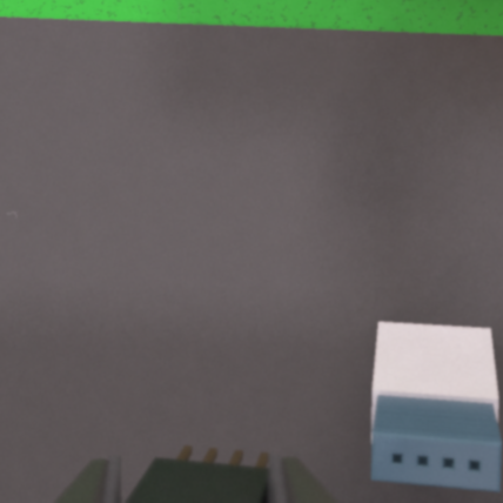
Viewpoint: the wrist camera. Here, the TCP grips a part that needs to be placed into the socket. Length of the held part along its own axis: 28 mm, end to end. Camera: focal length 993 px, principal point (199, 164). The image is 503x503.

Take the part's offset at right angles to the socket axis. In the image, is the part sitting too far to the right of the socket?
No
